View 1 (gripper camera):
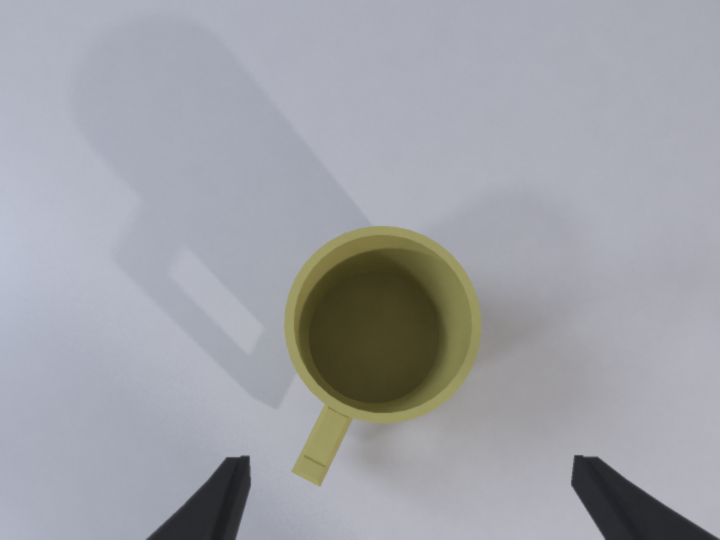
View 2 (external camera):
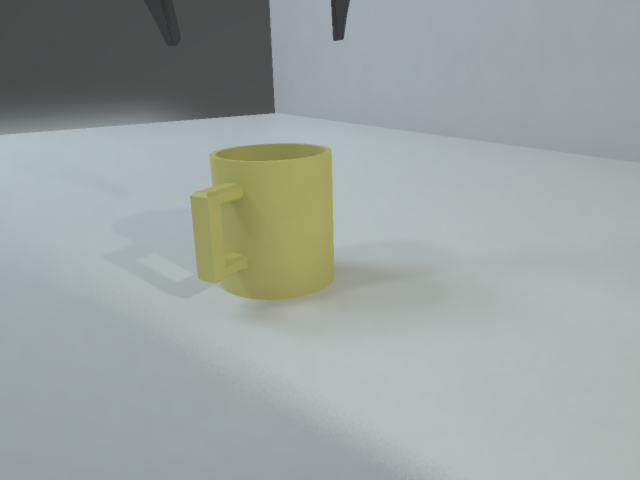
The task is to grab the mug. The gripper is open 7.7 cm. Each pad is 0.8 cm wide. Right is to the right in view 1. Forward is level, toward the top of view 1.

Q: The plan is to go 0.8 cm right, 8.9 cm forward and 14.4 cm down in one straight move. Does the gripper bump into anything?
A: Yes
